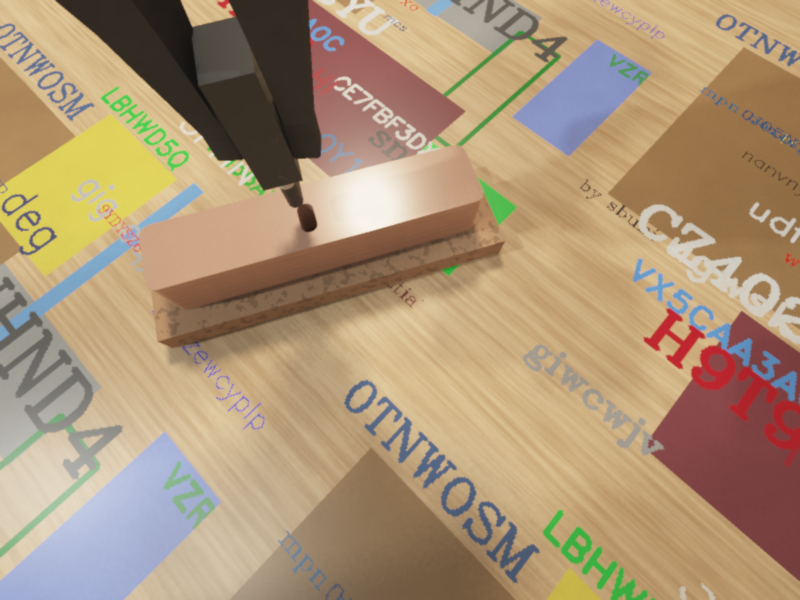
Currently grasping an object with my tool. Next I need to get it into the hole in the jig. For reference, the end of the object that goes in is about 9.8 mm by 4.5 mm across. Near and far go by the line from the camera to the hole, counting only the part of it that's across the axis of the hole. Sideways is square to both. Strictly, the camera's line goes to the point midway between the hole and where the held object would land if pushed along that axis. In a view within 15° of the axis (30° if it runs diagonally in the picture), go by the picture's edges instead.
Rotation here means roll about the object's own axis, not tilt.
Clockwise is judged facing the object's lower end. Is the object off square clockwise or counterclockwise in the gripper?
clockwise

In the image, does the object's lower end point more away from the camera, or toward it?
away

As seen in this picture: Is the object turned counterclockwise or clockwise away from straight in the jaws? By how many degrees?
14° counterclockwise
